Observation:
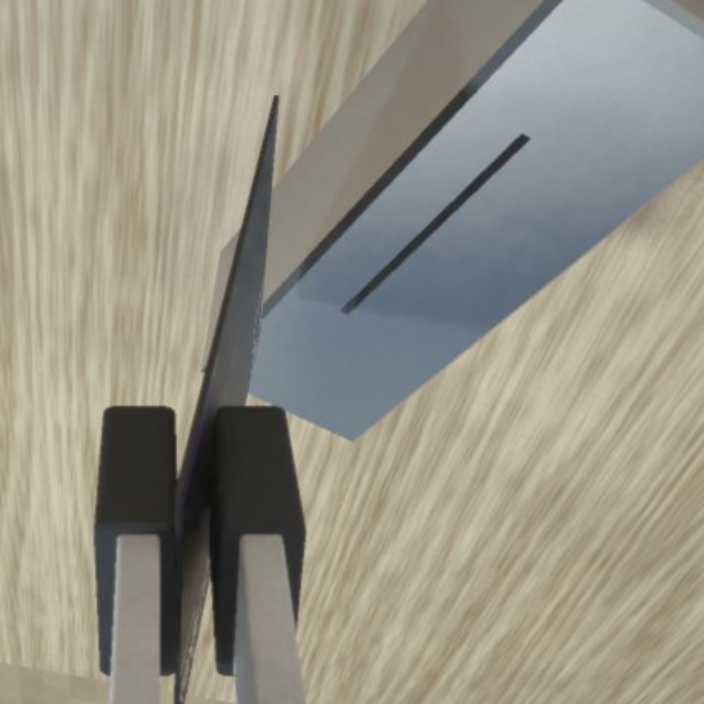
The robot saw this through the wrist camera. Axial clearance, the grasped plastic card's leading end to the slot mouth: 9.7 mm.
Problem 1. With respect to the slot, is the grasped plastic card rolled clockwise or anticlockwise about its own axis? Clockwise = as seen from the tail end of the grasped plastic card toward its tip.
Anticlockwise

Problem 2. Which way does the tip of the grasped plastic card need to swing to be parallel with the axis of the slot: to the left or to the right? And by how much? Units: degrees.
2.7° left

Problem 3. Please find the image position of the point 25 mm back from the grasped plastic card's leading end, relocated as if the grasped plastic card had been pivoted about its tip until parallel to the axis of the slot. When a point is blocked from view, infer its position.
(254, 321)

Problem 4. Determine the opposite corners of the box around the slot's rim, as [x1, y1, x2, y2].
[340, 134, 530, 314]

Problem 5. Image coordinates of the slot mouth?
(426, 232)

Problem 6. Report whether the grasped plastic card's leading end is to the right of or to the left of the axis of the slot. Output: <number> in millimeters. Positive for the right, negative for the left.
-29.9

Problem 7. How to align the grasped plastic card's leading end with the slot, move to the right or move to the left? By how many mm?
29.9 mm right

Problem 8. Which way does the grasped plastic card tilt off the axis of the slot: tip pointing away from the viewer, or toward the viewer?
Away

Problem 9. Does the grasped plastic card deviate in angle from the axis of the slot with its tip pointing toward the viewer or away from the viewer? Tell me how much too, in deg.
5.0° away

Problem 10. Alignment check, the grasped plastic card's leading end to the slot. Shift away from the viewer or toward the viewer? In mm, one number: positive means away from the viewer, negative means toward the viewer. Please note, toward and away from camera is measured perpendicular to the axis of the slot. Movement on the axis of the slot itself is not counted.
9.6

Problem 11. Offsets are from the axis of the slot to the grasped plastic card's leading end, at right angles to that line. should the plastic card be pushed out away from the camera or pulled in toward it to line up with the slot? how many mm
pushed out away from the camera, 9.6 mm

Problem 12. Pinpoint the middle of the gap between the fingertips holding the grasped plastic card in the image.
(192, 479)

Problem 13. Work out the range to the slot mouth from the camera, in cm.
20.9 cm

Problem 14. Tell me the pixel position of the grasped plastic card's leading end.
(266, 224)

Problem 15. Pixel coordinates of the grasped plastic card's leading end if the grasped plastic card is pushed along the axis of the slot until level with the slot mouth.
(270, 190)

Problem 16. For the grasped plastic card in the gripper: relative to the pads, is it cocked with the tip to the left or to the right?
Right

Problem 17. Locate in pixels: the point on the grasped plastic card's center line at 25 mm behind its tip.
(247, 312)
